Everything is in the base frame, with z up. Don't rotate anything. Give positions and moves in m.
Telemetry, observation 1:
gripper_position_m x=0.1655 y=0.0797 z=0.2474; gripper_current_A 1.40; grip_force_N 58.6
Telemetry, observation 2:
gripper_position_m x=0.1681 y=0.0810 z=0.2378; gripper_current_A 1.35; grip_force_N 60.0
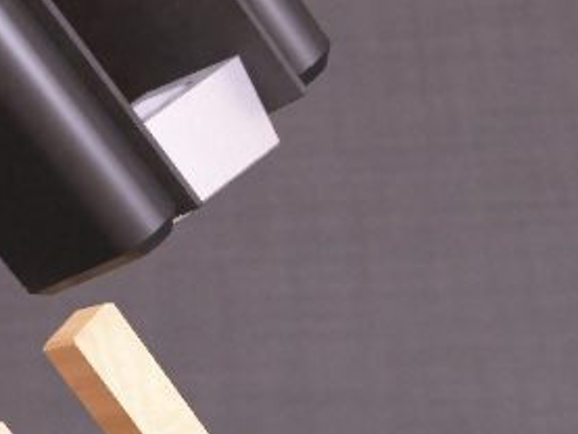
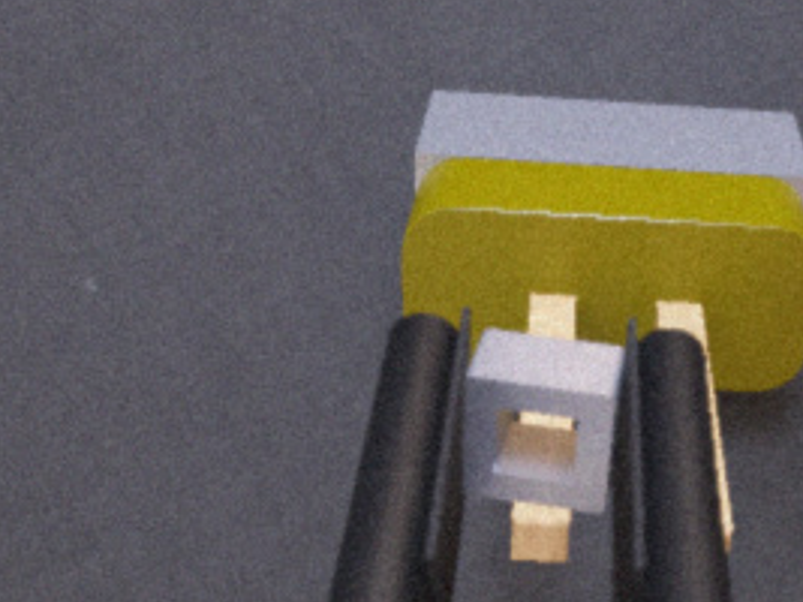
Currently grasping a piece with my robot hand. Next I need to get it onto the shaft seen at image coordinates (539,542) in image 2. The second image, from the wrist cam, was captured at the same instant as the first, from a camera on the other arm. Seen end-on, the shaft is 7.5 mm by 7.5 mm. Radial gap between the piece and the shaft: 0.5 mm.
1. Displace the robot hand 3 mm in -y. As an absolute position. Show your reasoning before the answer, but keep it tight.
Now at x=0.1681 y=0.0810 z=0.2378
Move by x=0.0000 y=-0.0030 z=0.0000
x: 0.1681 + 0.0000 = 0.1681
y: 0.0810 - 0.0030 = 0.0780
z: 0.2378 + 0.0000 = 0.2378
=> x=0.1681 y=0.0780 z=0.2378
